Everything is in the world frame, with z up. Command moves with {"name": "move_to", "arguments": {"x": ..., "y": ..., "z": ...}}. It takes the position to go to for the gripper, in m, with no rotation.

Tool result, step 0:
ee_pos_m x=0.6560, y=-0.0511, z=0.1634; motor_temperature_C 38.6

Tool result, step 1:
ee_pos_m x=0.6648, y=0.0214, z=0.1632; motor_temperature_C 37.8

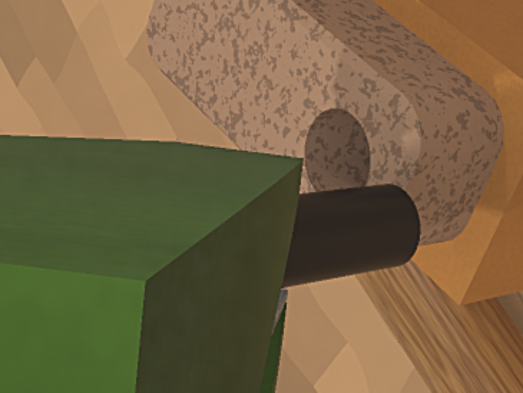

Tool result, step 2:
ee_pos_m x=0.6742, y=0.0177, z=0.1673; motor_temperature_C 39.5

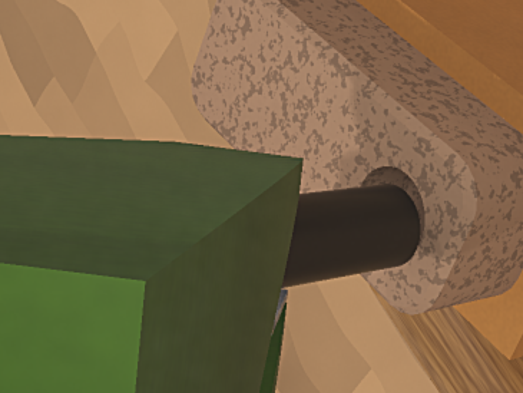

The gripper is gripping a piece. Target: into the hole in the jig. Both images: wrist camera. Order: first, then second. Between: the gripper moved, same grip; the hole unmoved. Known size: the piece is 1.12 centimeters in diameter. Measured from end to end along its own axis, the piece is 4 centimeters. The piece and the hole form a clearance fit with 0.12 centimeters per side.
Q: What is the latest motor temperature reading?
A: 39.5 C
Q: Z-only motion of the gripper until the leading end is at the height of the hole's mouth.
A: {"name": "move_to", "arguments": {"x": 0.6742, "y": 0.0177, "z": 0.1631}}
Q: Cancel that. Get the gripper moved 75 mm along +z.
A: {"name": "move_to", "arguments": {"x": 0.6742, "y": 0.0177, "z": 0.2423}}
